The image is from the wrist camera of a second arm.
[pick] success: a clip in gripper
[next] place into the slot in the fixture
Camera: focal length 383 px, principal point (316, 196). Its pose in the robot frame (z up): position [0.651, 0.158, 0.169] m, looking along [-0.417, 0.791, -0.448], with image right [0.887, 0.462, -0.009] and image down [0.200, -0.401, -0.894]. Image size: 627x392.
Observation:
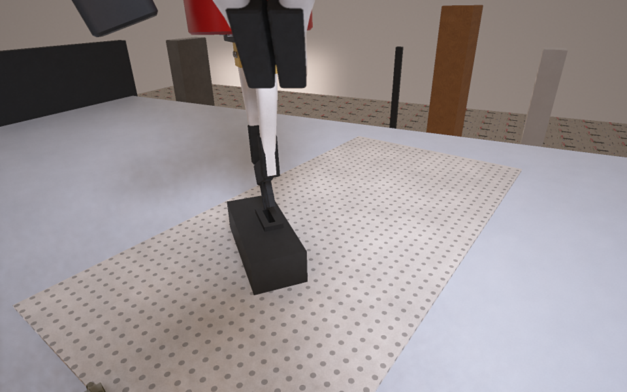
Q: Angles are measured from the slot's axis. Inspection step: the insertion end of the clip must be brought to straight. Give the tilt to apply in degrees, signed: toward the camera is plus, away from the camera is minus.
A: -31°
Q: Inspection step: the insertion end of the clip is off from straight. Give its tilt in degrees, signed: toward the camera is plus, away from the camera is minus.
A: 31°
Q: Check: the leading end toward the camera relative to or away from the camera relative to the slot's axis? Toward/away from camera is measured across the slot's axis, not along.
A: Away
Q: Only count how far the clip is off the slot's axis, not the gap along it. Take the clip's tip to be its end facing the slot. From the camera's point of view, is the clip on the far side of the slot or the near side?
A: The far side
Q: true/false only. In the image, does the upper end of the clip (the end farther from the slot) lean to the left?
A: true
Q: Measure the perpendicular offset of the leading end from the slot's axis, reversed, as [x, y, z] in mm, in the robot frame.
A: [0.9, -3.3, 0.0]
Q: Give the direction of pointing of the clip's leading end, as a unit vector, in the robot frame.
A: [0.39, -0.35, -0.85]
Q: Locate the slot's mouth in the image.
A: (268, 215)
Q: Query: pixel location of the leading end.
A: (269, 207)
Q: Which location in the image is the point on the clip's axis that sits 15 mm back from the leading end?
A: (266, 188)
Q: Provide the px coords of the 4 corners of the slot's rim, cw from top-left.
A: (262, 210), (268, 209), (275, 221), (268, 223)
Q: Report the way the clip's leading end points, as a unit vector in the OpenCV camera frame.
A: [0.19, 0.98, -0.06]
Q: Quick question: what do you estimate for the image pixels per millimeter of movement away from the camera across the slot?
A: 0.7
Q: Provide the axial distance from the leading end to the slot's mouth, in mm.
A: 5.0
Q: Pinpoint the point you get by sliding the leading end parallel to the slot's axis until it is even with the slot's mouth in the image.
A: (270, 213)
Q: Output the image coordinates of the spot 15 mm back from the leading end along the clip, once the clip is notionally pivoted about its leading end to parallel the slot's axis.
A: (268, 189)
